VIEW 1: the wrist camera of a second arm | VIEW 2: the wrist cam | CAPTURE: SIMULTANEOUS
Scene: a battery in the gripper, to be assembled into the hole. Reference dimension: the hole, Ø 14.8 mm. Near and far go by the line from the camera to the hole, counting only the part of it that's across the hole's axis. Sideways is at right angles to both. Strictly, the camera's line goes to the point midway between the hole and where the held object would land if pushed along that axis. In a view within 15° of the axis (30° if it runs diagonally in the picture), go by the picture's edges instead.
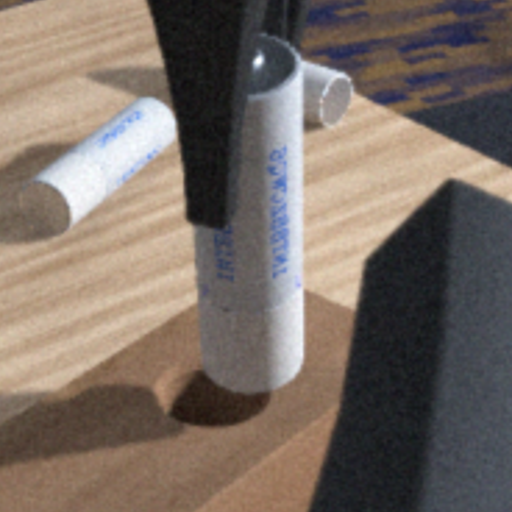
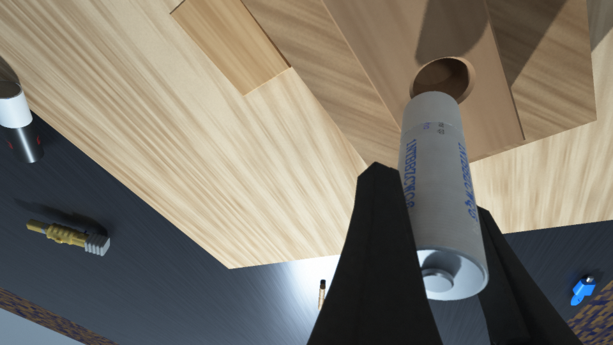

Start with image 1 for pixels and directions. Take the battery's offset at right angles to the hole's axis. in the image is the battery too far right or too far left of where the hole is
too far right
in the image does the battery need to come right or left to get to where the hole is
left
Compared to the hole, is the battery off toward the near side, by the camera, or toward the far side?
Toward the near side, 1.3 mm.
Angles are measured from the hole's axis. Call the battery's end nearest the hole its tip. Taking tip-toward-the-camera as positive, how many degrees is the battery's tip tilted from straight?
-11 degrees
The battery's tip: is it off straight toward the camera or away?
Away, by 11°.
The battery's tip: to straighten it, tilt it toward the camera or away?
Toward, by 11°.
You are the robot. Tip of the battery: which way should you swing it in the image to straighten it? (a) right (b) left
b
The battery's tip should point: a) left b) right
a
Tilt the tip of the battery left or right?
Left
